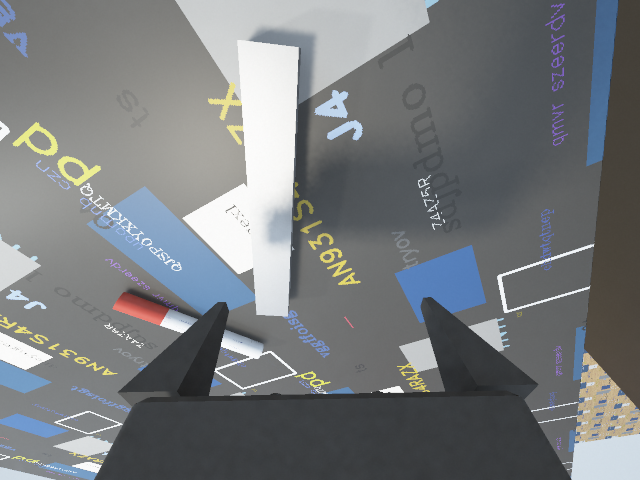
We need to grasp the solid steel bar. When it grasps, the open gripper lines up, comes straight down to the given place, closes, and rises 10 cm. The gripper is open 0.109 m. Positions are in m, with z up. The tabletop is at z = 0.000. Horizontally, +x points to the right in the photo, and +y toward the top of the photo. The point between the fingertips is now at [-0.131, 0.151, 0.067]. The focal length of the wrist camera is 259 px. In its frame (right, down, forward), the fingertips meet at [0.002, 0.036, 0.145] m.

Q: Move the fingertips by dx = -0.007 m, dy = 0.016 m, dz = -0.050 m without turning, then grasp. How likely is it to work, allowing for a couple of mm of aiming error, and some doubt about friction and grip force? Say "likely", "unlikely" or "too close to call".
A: too close to call

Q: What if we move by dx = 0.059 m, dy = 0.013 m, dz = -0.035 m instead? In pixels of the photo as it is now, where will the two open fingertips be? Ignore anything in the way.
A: [330, 249] and [499, 244]

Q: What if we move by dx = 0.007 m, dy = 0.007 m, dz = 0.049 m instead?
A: [207, 391] and [485, 386]
